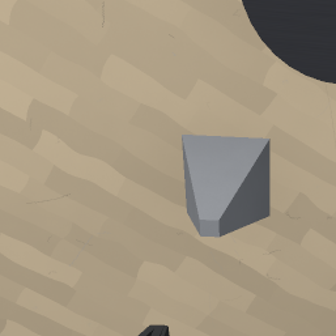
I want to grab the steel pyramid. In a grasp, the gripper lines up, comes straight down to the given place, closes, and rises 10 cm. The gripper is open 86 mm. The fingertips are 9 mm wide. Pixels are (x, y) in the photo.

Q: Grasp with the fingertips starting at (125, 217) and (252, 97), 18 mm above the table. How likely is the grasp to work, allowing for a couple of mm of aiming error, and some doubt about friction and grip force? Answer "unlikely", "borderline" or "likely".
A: unlikely
